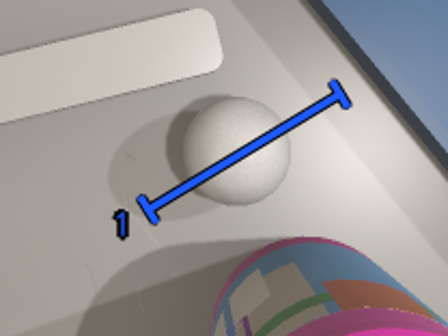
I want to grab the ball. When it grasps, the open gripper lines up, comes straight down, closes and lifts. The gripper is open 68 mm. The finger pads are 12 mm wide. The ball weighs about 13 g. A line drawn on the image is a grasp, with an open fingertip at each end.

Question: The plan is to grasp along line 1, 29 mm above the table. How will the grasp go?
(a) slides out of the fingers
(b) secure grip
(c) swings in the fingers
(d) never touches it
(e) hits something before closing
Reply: a
